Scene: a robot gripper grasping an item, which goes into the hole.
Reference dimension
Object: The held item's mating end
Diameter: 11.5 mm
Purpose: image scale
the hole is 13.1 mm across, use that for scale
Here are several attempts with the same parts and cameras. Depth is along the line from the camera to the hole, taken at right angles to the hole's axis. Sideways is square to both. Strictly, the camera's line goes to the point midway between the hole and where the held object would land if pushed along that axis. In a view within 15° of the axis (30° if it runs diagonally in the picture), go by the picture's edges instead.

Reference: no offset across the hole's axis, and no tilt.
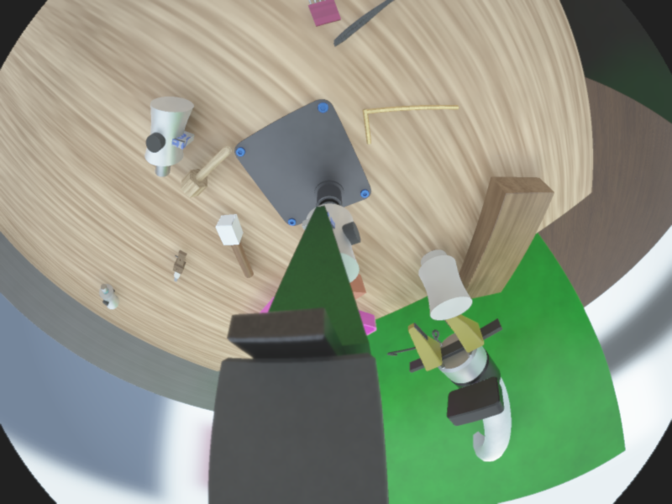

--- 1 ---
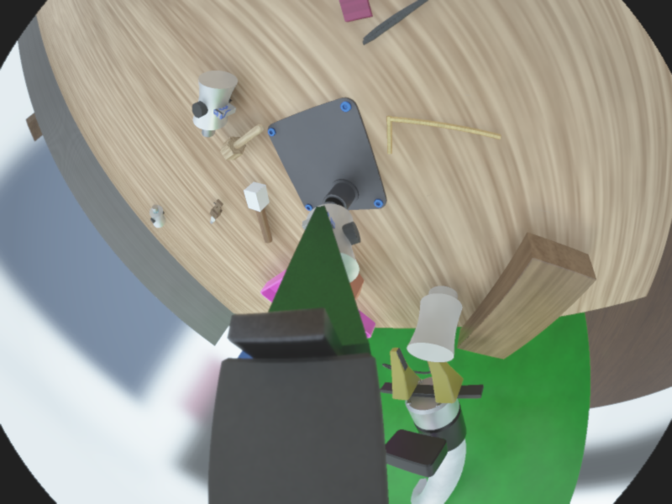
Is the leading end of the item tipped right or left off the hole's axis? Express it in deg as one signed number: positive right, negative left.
-21
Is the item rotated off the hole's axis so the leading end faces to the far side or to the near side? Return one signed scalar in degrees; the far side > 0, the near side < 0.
16
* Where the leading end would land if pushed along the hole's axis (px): (331, 205)
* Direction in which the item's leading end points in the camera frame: [-0.02, -0.71, 0.70]

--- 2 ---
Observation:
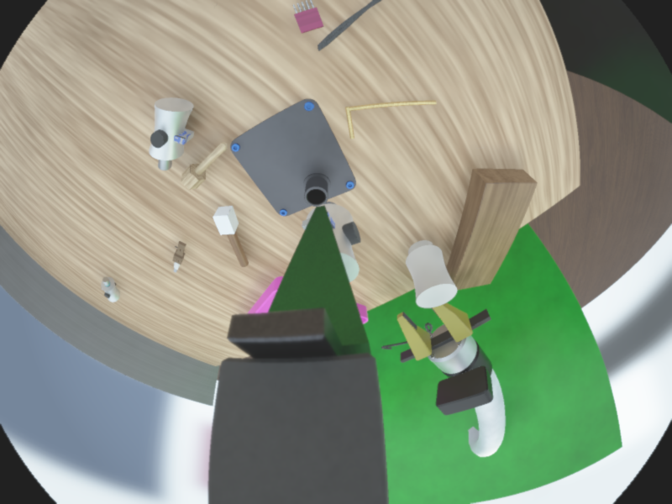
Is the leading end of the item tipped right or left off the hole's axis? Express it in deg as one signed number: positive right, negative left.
0
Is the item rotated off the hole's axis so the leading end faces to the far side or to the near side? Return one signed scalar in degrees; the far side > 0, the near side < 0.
0
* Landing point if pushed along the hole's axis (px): (329, 194)
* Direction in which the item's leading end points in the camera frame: [-0.02, -0.71, 0.70]

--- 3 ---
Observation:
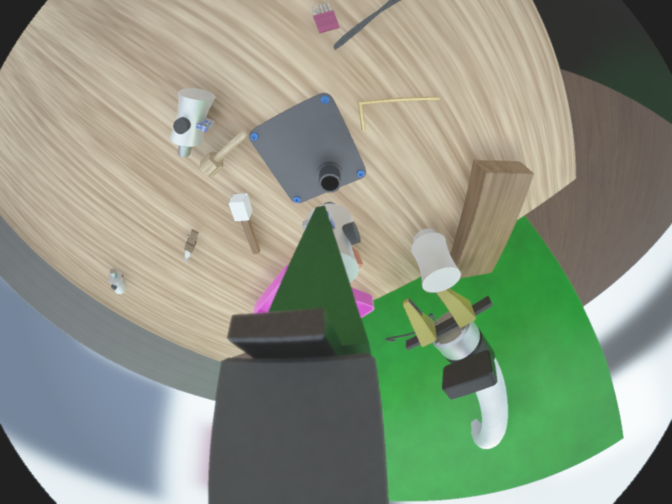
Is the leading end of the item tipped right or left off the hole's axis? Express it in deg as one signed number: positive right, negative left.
0
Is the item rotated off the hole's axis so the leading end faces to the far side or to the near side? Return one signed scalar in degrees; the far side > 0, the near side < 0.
0
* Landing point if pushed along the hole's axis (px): (329, 183)
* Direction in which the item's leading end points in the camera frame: [-0.02, -0.71, 0.70]
